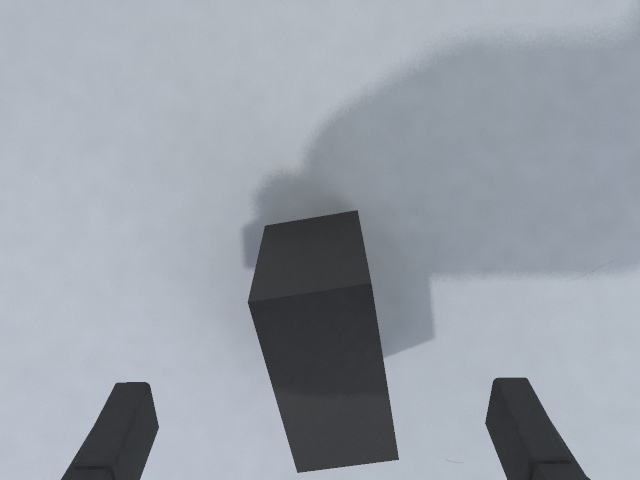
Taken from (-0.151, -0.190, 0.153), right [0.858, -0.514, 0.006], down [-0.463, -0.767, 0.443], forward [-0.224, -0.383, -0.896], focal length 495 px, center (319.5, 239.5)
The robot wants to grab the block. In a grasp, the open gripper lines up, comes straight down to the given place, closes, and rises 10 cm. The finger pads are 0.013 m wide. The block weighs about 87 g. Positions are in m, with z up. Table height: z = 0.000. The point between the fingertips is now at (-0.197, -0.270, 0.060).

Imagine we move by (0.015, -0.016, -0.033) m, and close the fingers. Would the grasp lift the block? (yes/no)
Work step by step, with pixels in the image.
Open fingertips: (253, 342) and (518, 339)
Their height above the table: 0.027 m
Way in: clear.
The fingers overlap it by 0.020 m from their tips.
Width at the pads: 0.031 m
Once gripped, the pads press on it head-on.
Weight: about 87 g
Center of mass: (328, 336), 0.001 m horizontally from the middle of where it's gripped
The pads can hold that.
Answer: yes

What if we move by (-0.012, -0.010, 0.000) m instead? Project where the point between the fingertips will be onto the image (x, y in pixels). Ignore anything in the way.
(302, 446)

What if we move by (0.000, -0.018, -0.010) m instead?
(353, 418)

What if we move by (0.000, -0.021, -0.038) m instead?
(353, 361)
